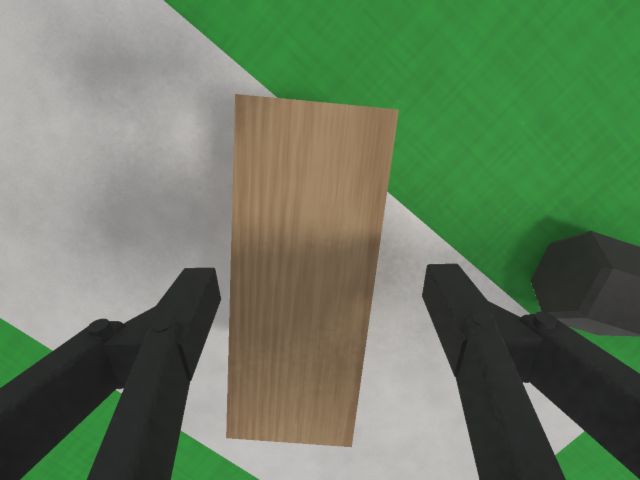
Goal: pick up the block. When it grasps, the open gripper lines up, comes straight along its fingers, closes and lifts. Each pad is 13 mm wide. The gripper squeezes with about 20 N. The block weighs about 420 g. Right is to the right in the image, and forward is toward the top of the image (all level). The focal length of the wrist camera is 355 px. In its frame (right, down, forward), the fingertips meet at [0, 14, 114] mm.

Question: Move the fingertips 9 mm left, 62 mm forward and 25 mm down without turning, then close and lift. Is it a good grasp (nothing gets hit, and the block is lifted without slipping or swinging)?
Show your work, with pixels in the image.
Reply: Open fingertips: [198, 87] and [389, 84]
Their height above the table: 84 mm
Way in: clear.
The fingers overlap it by 5 mm from their tips.
They meet a corner or a slope.
That's too steep for friction to hold.
Answer: No.

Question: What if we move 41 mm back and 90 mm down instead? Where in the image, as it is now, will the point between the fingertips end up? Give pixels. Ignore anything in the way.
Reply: [320, 291]

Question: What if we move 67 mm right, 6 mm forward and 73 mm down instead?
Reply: [449, 218]

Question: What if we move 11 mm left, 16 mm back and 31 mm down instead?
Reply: [294, 291]

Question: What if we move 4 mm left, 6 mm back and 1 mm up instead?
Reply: [310, 301]

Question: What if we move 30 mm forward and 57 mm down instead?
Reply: [320, 174]

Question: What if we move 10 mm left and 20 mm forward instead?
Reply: [289, 222]

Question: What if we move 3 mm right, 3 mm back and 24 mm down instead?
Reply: [328, 267]

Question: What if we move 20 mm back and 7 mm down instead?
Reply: [321, 327]
